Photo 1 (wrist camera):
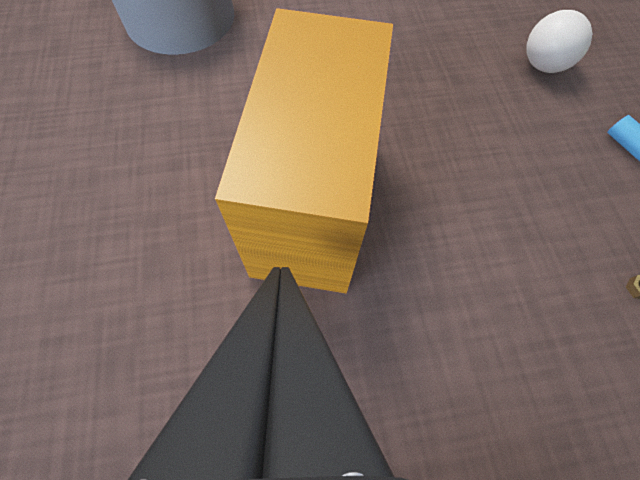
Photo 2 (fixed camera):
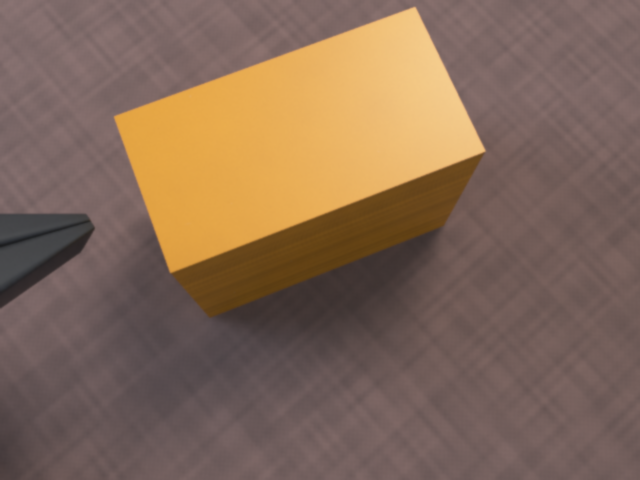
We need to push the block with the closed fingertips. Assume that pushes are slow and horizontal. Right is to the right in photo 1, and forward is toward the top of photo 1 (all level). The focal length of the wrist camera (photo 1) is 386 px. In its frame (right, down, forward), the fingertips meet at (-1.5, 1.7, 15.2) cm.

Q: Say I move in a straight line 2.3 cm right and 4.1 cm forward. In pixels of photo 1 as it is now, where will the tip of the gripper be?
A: (338, 194)

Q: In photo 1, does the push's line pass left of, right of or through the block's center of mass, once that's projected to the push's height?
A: Right of it

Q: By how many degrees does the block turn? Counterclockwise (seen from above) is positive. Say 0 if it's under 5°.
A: 12
